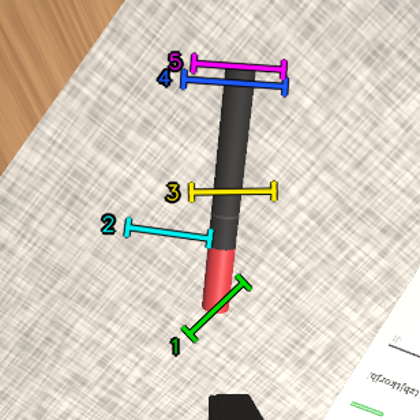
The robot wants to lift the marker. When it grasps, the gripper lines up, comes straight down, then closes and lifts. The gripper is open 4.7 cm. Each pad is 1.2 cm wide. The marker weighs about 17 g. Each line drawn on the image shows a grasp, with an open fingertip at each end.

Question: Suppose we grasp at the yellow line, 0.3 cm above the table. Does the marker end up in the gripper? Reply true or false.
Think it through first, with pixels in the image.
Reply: Open fingertips: (191, 192) and (273, 191)
Way in: clear.
The fingers overlap it by 1.3 cm from their tips.
Width at the pads: 1.5 cm
Once gripped, the pads press on it head-on.
Weight: about 17 g
Center of mass: (227, 196), 0.1 cm horizontally from the middle of where it's gripped
The pads can hold that.
Answer: true
